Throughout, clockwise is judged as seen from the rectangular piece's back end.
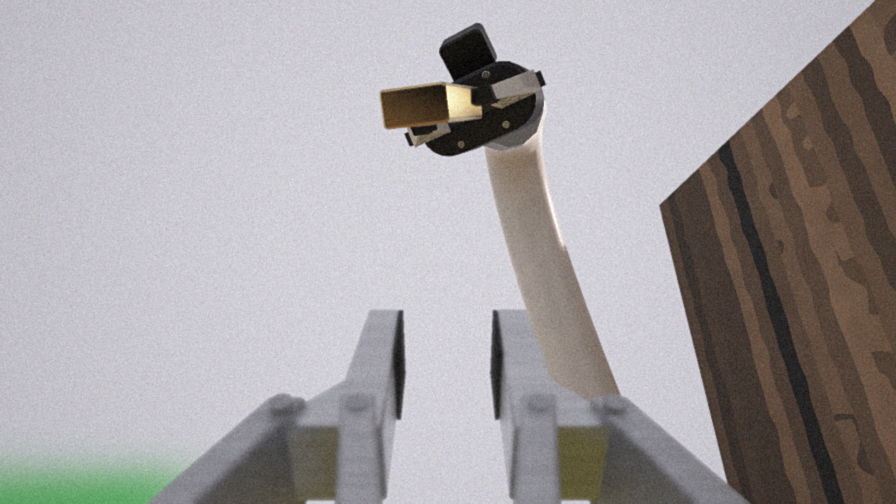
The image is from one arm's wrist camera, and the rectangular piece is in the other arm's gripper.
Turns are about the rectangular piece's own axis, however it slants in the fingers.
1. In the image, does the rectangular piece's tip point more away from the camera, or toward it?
toward
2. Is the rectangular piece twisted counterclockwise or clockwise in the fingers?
counterclockwise
